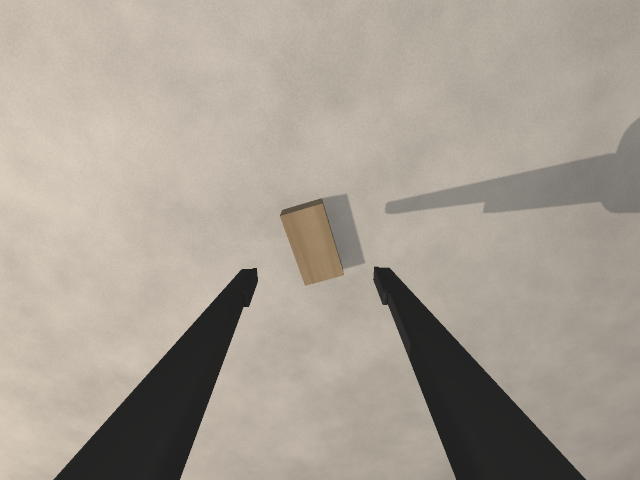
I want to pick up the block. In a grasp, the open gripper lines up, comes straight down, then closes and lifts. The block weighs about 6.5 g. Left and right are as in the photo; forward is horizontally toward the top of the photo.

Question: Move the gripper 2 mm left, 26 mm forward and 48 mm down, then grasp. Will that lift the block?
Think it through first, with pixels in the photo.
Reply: Open fingertips: [267, 182] and [355, 182]
Their height above the table: 6 mm
Way in: clear.
Between the pads: nothing. They close 7 mm to the side of it.
Answer: No

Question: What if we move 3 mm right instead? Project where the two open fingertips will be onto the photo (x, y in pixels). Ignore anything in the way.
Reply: [266, 274] and [382, 272]

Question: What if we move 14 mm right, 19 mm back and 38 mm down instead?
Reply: [300, 271] and [383, 270]
